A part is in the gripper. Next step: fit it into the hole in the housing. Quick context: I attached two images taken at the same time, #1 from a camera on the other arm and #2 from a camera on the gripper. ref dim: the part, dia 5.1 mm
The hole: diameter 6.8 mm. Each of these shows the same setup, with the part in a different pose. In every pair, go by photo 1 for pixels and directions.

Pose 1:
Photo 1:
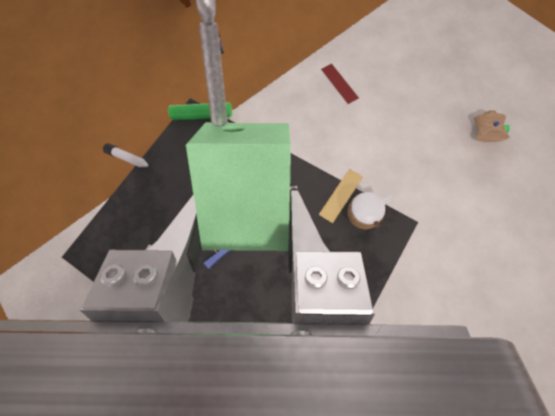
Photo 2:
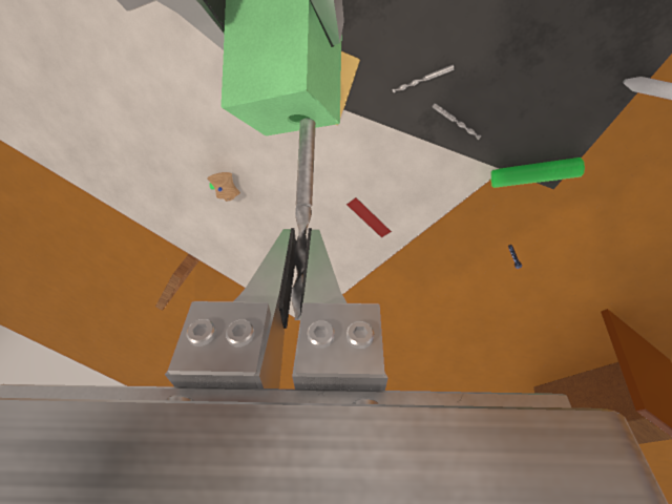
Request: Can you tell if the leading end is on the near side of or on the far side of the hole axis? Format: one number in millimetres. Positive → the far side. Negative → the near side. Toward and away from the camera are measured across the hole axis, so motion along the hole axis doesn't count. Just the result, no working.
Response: -1

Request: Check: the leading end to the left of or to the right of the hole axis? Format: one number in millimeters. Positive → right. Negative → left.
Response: -4
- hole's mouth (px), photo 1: (233, 128)
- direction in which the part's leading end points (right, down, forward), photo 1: [0.01, 0.84, 0.54]

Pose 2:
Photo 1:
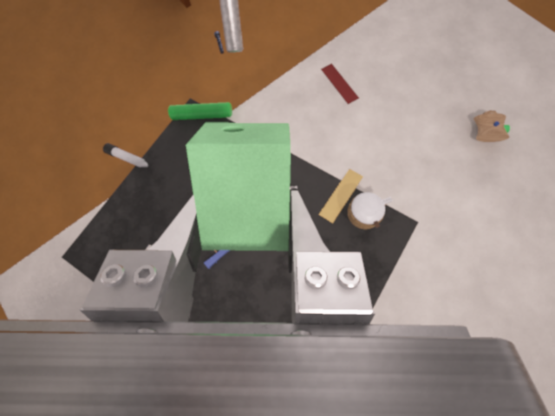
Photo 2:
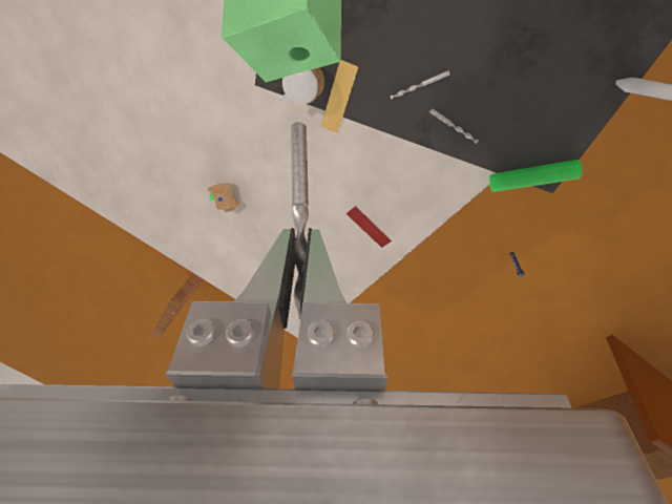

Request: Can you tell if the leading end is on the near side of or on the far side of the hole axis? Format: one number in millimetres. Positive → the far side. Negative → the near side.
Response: 3

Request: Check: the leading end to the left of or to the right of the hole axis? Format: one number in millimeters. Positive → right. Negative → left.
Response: 2
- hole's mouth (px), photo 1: (233, 128)
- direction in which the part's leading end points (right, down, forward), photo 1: [0.07, 0.86, 0.51]

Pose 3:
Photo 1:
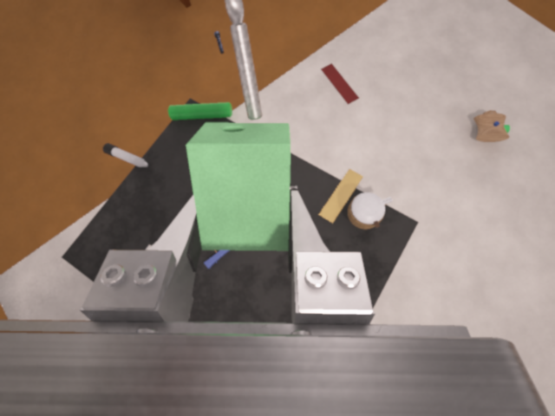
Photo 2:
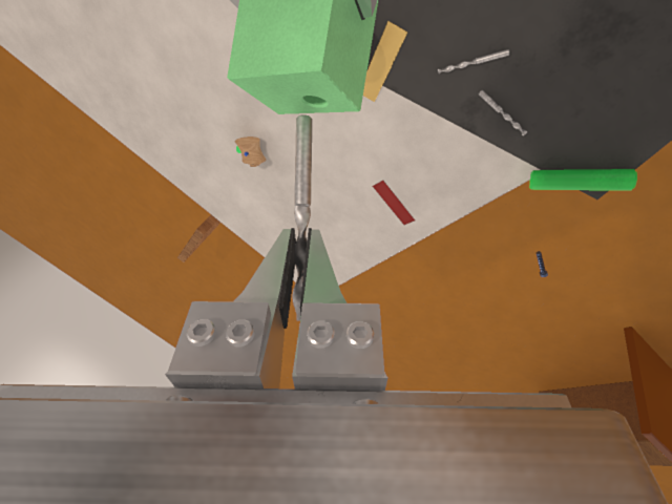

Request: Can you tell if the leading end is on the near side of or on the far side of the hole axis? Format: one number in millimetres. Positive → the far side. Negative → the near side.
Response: 5

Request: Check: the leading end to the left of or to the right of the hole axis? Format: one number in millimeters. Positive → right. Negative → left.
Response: 8
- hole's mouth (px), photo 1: (233, 128)
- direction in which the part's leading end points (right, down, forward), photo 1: [0.15, 0.87, 0.47]

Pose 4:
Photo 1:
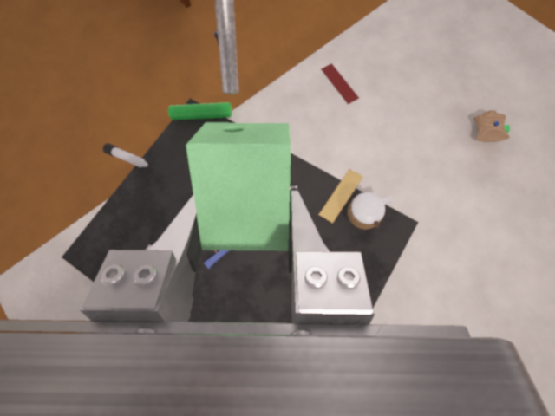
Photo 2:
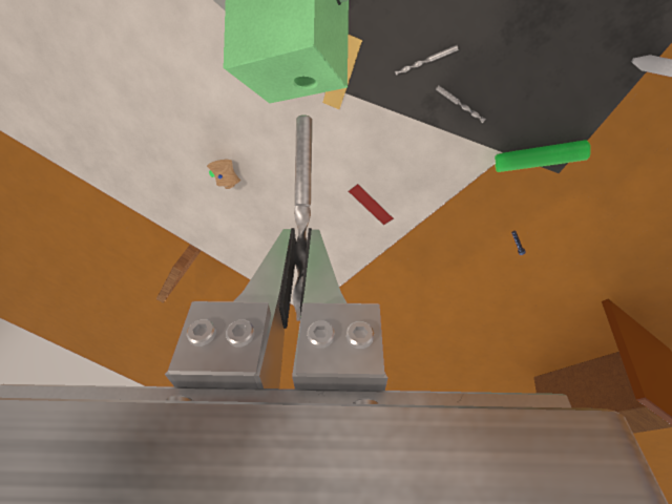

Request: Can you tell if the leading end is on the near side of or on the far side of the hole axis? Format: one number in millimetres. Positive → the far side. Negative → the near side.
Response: 0

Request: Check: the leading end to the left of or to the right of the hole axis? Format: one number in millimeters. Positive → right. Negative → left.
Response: 0
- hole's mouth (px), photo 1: (233, 128)
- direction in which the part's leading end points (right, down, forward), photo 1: [0.00, 0.87, 0.49]
